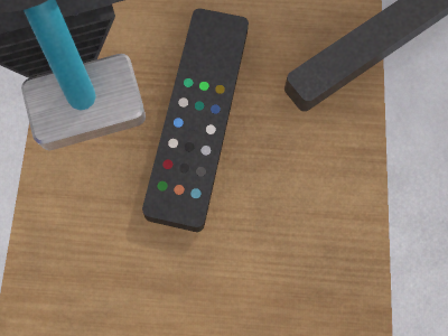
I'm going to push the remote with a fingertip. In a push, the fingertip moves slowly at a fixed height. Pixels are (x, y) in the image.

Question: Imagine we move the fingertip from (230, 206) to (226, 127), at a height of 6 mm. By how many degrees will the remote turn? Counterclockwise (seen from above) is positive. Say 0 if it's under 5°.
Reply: 0
